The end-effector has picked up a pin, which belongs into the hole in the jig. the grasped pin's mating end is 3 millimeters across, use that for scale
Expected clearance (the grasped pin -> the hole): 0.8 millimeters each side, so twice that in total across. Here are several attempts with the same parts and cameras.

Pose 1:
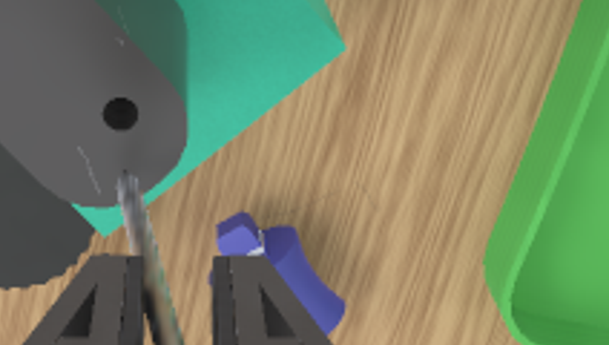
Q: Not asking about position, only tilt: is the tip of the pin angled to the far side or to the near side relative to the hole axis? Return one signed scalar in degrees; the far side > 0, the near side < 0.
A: 2.0
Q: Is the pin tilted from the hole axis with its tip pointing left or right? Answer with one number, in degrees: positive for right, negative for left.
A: -8.6
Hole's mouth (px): (120, 114)
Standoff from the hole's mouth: 0.2 mm

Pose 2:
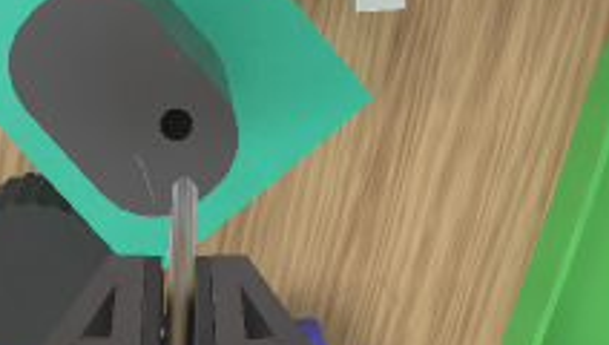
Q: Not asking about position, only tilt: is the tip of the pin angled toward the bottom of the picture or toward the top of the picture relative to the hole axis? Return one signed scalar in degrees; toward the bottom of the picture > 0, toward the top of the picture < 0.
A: -7.2
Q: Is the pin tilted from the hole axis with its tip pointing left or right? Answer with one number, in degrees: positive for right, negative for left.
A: 1.3
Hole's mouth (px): (176, 124)
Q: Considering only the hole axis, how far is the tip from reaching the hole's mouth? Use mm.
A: Unclear when looking along the axis: probably 1 to 17 mm. A look from the side would help.
